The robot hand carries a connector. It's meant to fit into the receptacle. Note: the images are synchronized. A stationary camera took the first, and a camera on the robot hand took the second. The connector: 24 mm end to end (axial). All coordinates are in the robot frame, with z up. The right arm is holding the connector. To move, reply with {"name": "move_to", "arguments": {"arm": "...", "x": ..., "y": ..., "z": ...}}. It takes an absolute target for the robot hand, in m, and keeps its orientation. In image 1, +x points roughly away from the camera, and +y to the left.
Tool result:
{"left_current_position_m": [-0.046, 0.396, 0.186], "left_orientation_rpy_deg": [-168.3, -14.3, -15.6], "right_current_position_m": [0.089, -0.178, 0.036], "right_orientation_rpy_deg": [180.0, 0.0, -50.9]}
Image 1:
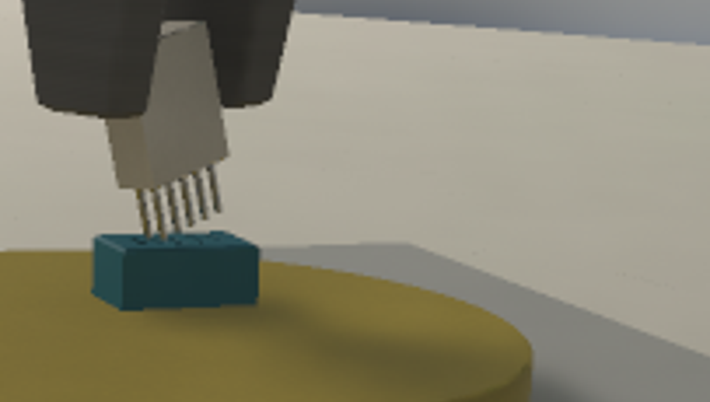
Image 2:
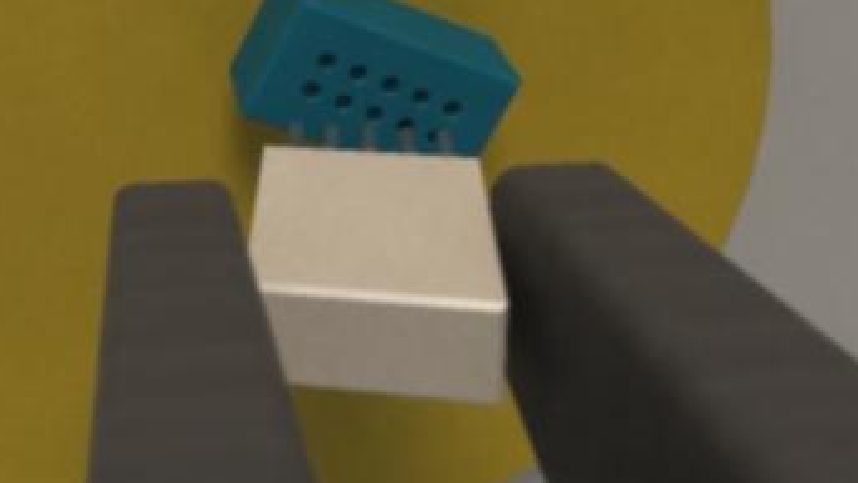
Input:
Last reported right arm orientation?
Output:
[180.0, 0.0, -50.9]
